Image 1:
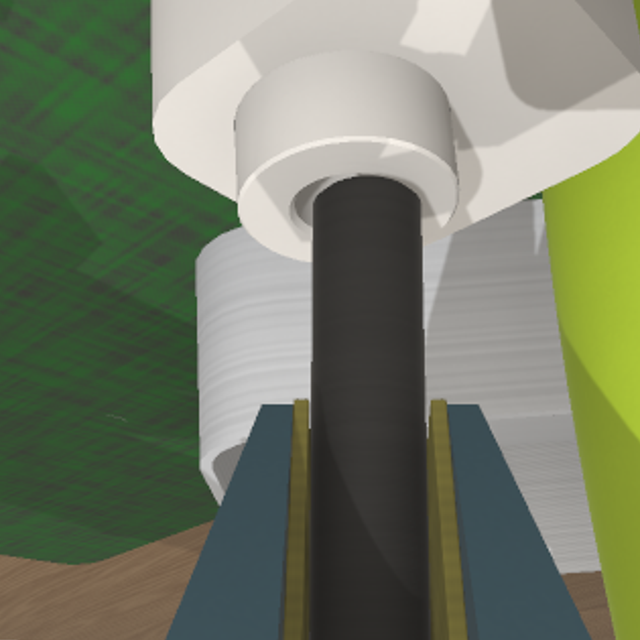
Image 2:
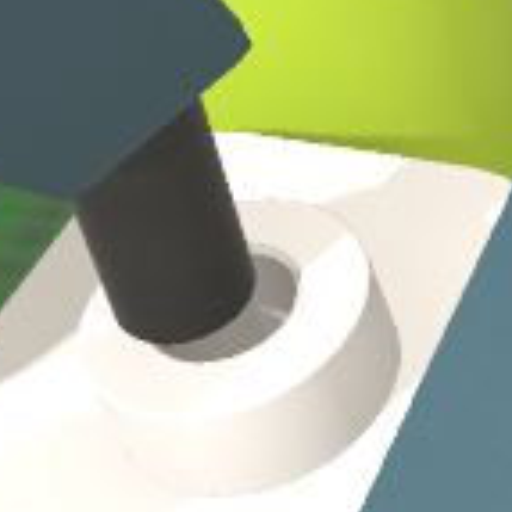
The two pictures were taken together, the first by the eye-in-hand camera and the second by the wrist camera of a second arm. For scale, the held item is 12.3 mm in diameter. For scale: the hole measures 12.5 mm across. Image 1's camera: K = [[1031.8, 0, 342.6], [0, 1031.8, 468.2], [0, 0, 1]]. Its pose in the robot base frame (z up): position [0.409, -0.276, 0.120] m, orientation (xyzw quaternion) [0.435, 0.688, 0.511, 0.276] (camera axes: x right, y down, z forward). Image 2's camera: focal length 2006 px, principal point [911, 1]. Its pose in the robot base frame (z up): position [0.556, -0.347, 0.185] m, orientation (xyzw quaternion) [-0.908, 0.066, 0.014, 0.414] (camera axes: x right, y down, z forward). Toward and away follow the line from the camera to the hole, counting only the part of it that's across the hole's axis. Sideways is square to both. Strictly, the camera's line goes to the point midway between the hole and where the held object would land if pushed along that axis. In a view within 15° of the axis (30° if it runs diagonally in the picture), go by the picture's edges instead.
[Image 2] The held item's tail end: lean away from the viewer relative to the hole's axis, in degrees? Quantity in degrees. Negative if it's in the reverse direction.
-4
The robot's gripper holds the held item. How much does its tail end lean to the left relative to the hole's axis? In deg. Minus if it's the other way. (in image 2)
-4
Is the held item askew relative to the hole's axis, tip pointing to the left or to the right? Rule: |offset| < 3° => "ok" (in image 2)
Left
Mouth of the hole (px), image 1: [348, 209]
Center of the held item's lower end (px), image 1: [366, 200]
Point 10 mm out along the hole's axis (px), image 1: [354, 285]
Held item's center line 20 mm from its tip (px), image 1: [368, 366]
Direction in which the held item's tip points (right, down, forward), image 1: [0.00, -0.97, 0.26]
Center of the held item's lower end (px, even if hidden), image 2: [186, 295]
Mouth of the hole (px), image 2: [223, 300]
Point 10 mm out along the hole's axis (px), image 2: [188, 224]
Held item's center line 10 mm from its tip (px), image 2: [160, 220]
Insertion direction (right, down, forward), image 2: [0.08, 0.75, 0.66]
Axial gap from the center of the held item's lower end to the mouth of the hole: 0.7 mm
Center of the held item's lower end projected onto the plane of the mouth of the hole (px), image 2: [189, 300]
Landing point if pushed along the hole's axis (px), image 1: [366, 195]
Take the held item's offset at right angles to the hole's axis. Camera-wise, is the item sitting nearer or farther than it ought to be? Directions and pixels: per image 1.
nearer
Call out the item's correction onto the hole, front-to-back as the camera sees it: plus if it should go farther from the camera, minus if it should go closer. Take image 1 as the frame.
+2.4 mm
